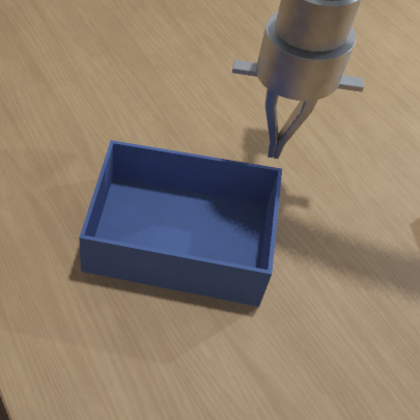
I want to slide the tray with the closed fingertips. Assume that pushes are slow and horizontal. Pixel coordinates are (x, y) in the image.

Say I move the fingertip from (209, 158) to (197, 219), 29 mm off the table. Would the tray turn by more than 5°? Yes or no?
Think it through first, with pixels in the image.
In the image, it goes mostly down.
The center of mass is at (181, 225). Projected to the push's height, it's at (181, 220).
The push's line passes right of the center of mass.
Pushing down, right of the center of mass, turns it clockwise.
Answer: Yes
